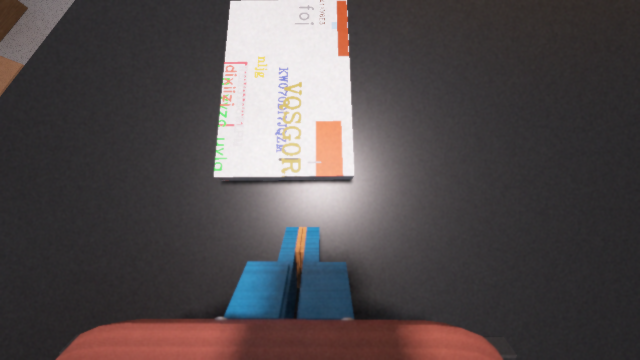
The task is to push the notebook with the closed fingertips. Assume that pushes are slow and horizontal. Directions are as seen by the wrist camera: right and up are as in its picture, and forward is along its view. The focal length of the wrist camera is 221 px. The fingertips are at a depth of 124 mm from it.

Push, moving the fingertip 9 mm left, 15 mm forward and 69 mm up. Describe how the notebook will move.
It slides along with almost no turn.

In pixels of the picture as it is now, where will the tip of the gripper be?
(290, 127)

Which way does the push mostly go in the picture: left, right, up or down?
up

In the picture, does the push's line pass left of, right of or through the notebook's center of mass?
Through it
